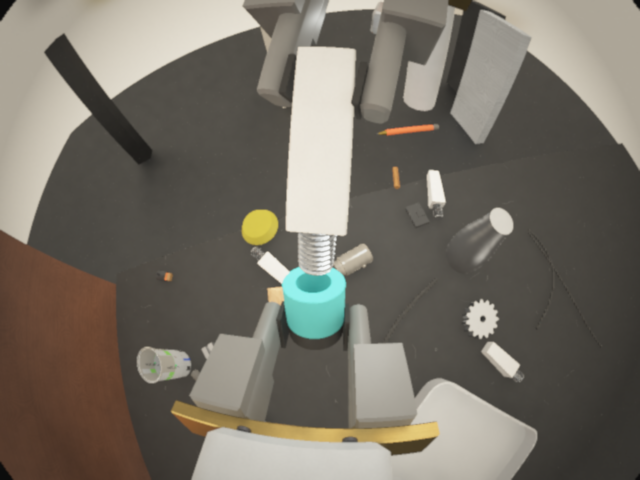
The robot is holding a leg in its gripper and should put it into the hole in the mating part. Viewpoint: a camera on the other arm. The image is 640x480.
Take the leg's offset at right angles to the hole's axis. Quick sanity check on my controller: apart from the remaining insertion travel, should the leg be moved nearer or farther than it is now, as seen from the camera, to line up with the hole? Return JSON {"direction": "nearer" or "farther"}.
{"direction": "farther"}
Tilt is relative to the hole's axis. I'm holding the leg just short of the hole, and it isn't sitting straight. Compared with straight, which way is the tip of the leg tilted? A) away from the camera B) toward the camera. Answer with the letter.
A
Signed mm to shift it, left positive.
1.4 mm
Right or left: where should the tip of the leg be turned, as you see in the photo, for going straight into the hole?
right
